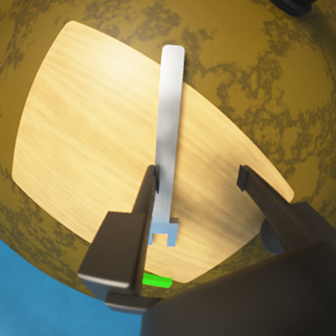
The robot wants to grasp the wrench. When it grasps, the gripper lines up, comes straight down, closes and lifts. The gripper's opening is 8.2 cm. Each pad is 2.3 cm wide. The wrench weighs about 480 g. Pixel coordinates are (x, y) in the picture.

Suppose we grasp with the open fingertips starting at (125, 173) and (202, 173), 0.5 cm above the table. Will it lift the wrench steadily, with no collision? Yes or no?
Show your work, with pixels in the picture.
Way in: clear.
The fingers overlap it by 0.6 cm from their tips.
Width at the pads: 2.0 cm
Once gripped, the pads press on it head-on.
Weight: about 480 g
Center of mass: (164, 174), 0.1 cm horizontally from the middle of where it's gripped
The pads can hold that.
Answer: Yes
